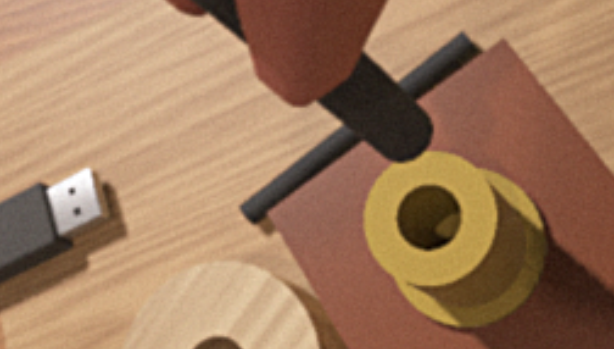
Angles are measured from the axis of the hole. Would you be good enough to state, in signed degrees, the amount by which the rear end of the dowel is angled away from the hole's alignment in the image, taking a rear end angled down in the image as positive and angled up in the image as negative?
-3°

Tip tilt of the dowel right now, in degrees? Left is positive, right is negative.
-4°

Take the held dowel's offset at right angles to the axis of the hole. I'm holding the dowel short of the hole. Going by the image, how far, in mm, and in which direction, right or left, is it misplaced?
3.2 mm, right

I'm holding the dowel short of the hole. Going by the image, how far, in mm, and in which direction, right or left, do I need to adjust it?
3.2 mm, left

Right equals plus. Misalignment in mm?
3.2 mm

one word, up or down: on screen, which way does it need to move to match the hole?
down
